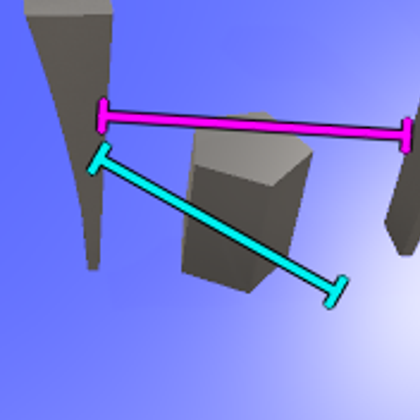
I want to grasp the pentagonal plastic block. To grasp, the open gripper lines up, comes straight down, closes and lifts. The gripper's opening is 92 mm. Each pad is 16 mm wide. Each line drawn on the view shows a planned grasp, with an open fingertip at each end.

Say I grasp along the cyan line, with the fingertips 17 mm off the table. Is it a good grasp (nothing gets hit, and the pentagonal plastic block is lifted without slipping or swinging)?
Yes
